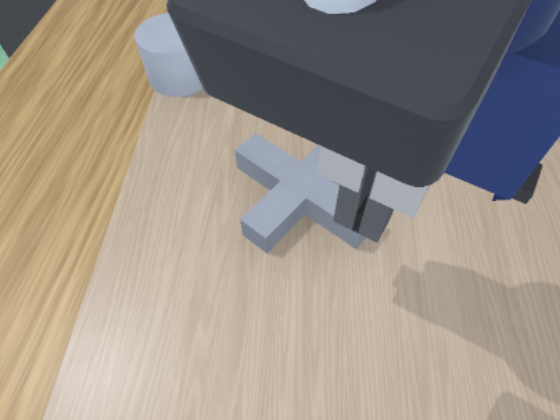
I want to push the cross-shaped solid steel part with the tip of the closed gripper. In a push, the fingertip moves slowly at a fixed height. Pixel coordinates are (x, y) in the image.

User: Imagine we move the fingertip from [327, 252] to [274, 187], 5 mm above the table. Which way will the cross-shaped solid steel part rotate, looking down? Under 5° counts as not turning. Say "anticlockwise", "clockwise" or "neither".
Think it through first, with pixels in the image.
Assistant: In the image, it goes mostly up.
The center of mass is at [302, 188].
The push's line passes left of the center of mass.
Pushing up, left of the center of mass, turns it clockwise.
Answer: clockwise
